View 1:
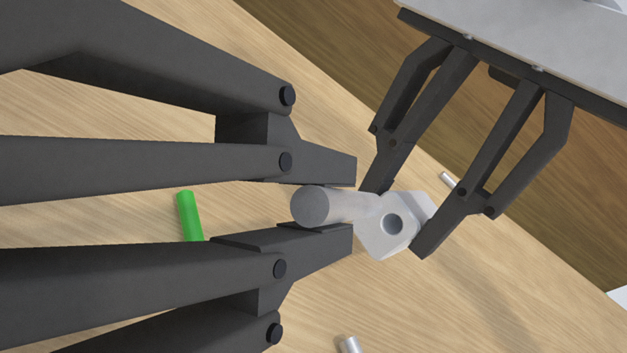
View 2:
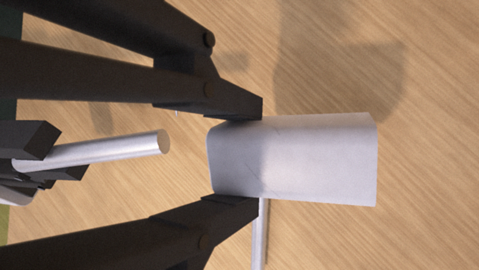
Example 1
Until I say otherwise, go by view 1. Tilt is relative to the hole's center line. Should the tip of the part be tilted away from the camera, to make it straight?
No
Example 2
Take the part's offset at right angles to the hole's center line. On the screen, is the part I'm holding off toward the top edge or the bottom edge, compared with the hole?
top
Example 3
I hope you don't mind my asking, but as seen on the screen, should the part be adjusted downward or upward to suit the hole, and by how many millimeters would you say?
Downward, 12 mm
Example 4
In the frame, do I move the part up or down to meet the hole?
down
